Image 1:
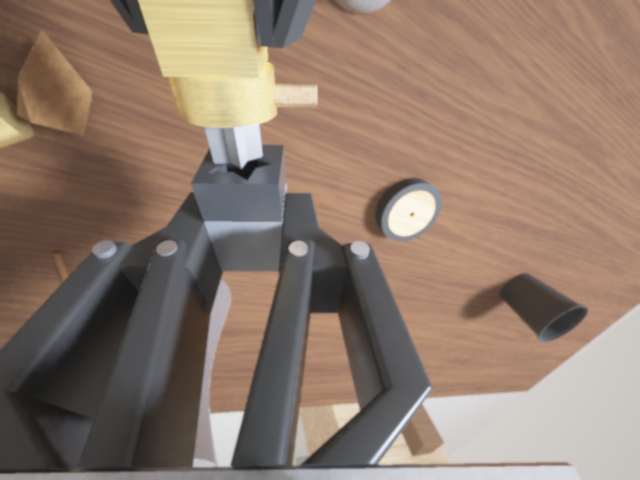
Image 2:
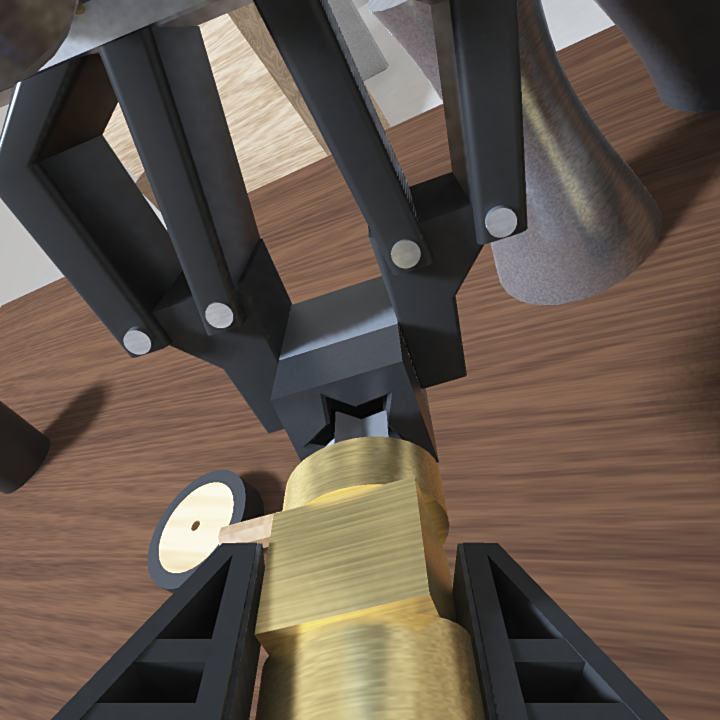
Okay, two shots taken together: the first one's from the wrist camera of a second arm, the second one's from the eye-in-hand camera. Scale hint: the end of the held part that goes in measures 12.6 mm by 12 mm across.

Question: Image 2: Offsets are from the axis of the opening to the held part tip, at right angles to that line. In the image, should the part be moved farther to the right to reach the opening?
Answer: No
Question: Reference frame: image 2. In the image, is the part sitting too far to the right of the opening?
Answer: Yes
